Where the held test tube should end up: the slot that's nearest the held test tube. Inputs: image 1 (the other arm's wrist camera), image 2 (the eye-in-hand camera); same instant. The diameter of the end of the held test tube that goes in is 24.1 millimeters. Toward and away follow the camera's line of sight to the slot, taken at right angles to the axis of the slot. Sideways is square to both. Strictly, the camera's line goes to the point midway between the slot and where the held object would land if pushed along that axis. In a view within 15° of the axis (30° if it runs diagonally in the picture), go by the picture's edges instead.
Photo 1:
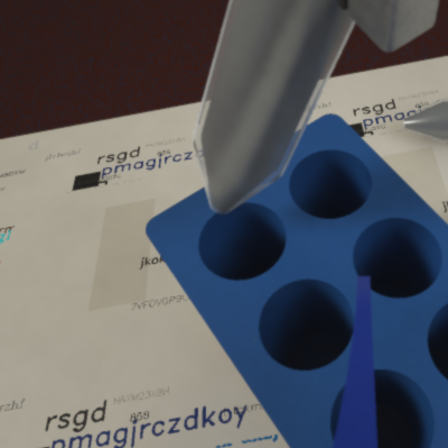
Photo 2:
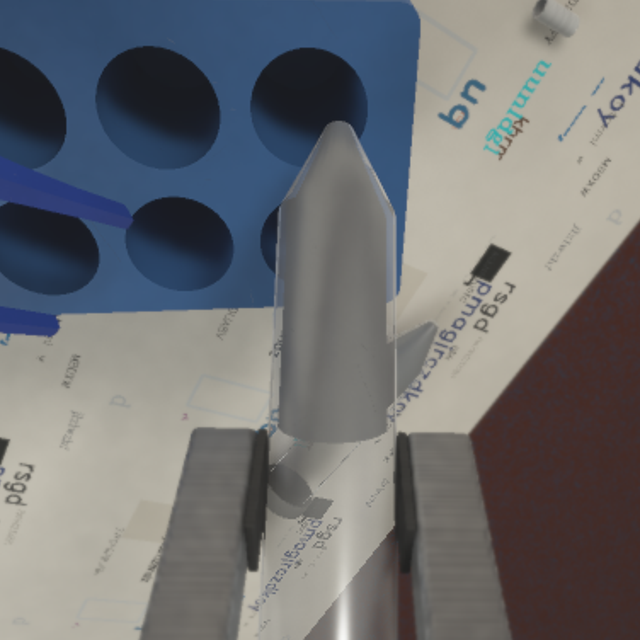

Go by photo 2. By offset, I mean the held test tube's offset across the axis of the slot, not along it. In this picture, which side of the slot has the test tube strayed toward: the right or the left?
It has strayed toward the right.

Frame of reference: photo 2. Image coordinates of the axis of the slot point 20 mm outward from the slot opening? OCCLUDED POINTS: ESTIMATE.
(315, 146)

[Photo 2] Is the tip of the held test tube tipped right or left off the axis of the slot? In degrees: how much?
Right, 10°

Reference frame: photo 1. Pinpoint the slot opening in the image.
(242, 240)

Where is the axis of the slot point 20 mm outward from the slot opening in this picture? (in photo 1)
(226, 205)

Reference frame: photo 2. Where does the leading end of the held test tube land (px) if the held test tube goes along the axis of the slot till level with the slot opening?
(333, 108)

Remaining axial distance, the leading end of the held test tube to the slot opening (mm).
13.2 mm

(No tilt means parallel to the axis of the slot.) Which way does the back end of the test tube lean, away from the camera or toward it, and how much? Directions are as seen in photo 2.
Away from the camera, 28 degrees.

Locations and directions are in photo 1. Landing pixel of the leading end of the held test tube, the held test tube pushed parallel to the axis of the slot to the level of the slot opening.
(231, 228)

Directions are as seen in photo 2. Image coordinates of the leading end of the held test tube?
(339, 130)

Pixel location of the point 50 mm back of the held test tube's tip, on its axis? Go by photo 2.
(334, 344)

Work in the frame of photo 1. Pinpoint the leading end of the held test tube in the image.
(220, 206)

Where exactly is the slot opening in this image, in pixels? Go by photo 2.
(309, 111)

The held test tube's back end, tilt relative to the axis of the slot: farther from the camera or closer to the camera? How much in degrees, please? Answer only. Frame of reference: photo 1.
0°
